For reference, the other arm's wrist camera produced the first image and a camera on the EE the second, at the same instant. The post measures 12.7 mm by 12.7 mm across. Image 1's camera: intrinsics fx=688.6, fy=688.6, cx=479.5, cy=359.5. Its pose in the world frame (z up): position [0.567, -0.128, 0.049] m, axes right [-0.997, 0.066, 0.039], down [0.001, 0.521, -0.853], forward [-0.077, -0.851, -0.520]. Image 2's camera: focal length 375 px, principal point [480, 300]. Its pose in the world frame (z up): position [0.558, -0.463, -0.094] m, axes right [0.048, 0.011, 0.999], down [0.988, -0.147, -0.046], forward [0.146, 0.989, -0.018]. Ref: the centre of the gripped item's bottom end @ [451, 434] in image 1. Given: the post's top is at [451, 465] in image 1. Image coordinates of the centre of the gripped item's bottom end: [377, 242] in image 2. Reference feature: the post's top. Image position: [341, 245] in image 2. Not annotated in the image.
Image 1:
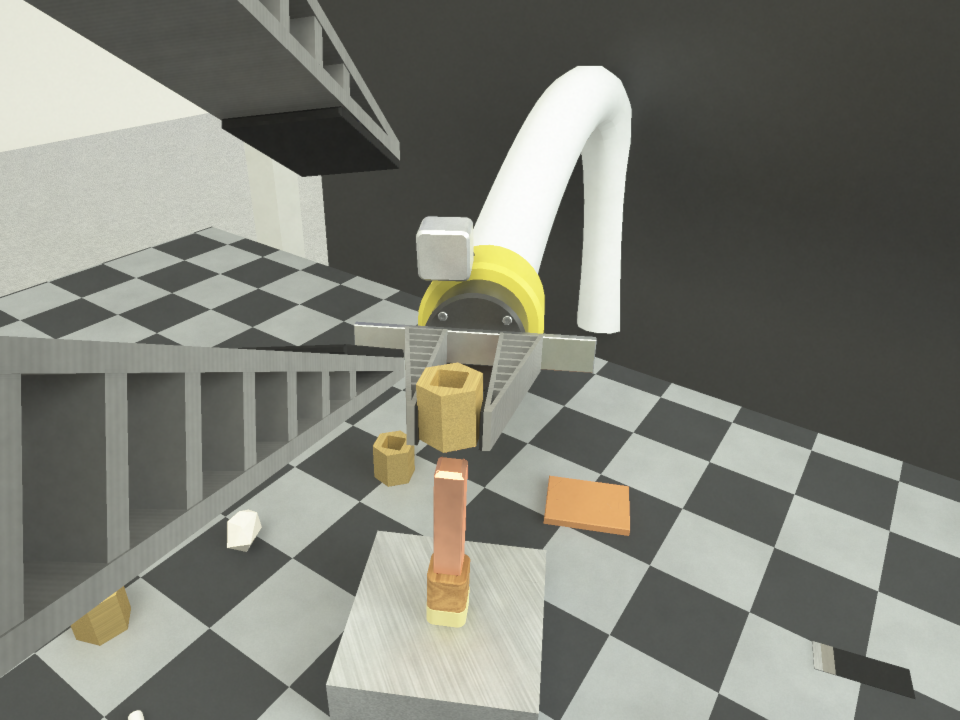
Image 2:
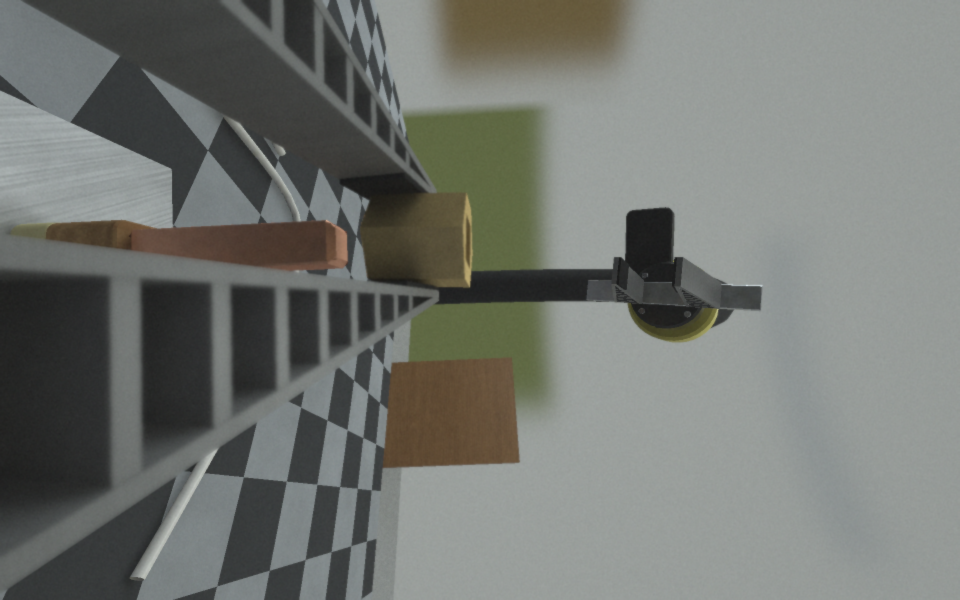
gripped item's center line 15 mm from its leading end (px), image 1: [450, 403]
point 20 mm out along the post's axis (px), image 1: [452, 426]
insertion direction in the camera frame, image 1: [-0.04, 0.85, 0.52]
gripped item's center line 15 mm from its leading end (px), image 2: [428, 242]
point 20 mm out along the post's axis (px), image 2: [407, 241]
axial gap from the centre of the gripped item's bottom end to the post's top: 12 mm
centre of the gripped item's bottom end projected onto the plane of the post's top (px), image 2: [335, 244]
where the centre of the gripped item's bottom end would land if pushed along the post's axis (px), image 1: [451, 457]
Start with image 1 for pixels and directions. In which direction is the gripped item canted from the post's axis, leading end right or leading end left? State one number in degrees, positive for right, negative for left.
3
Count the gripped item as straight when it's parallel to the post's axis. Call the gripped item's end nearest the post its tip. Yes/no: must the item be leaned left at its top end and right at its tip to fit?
no
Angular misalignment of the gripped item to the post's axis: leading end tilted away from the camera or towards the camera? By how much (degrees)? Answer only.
3° towards
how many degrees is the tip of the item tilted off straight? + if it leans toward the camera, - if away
+3°
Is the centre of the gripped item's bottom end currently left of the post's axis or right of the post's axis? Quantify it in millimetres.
0 mm
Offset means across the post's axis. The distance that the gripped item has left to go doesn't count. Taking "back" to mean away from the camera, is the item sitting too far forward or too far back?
too far back
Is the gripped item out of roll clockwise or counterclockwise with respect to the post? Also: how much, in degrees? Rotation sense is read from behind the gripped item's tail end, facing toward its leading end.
5° clockwise
